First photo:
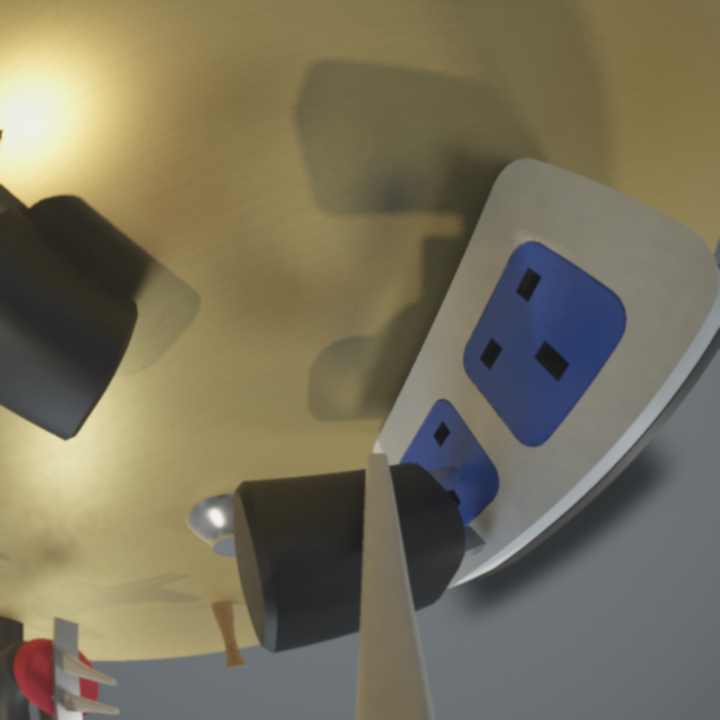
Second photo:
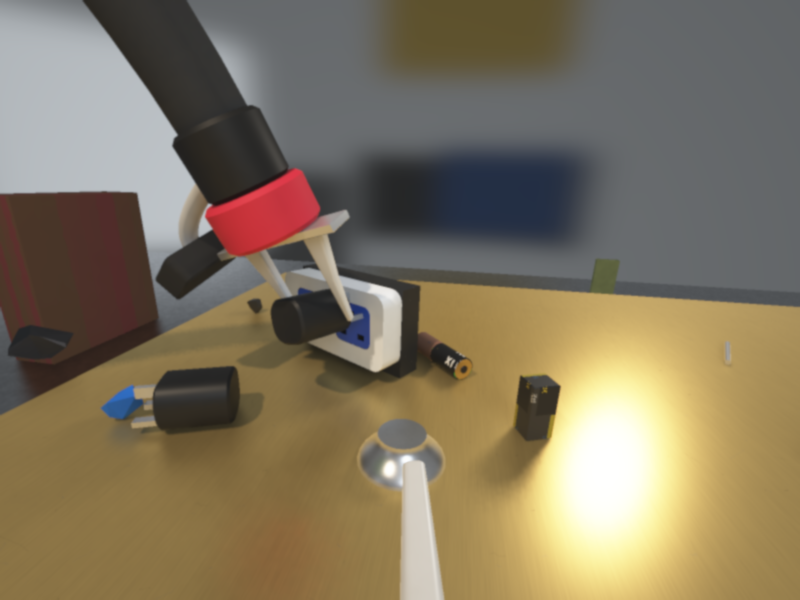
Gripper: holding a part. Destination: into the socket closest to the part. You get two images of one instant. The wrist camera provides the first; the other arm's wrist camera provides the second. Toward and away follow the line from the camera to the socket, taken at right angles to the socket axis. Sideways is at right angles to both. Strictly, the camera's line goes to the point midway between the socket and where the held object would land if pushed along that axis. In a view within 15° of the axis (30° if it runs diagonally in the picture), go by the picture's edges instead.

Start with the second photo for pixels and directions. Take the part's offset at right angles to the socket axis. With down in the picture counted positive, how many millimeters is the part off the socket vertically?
-15.9 mm

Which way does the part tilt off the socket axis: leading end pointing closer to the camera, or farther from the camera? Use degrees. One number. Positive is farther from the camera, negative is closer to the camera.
-0.5

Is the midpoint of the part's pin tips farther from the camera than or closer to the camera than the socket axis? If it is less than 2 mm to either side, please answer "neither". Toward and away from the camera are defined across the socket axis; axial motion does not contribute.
Closer

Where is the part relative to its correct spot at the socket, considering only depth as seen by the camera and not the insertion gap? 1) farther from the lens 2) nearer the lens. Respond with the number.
2

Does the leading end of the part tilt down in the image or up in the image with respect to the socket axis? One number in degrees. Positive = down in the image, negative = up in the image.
1.4

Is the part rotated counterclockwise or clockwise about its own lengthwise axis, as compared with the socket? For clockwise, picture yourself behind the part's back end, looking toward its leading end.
Counterclockwise

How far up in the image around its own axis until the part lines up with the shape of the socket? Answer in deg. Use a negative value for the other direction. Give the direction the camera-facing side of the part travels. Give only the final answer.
-16.0
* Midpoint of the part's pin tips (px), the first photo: (461, 522)
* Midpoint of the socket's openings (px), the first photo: (440, 476)
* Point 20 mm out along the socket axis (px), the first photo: (388, 486)
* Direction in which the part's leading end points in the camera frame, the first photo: [0.88, 0.03, 0.47]
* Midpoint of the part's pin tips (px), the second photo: (350, 305)
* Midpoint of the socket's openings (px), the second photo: (351, 324)
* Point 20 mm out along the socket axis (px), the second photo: (334, 330)
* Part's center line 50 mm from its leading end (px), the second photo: (301, 318)
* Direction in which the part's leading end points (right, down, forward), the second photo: [0.66, -0.20, 0.73]
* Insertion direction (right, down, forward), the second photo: [0.64, -0.22, 0.73]
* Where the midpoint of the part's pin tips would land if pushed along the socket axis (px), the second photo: (351, 304)
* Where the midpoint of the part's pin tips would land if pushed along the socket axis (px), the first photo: (465, 520)

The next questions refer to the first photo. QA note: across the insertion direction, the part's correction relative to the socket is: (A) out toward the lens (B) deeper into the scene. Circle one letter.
B

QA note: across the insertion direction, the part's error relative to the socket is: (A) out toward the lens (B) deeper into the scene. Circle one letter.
A
